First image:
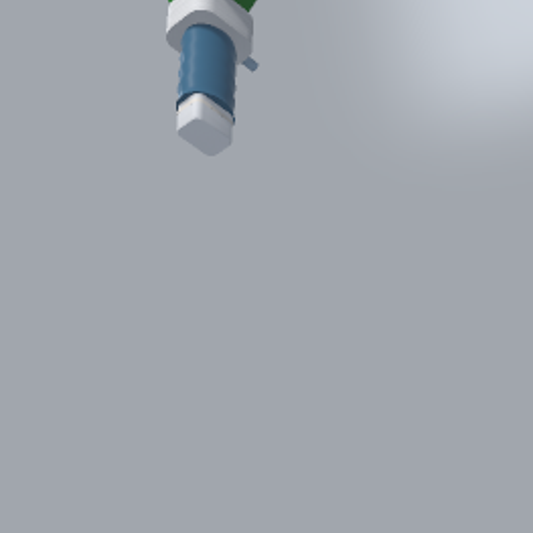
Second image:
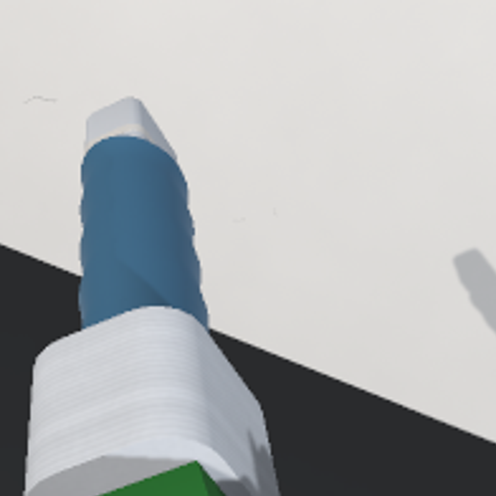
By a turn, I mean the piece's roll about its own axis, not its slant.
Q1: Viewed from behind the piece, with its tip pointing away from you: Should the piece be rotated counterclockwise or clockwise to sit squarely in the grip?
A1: Clockwise
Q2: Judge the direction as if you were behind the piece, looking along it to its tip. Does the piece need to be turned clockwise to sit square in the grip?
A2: Yes
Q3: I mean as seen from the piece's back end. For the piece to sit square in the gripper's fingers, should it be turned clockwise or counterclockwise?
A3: Clockwise
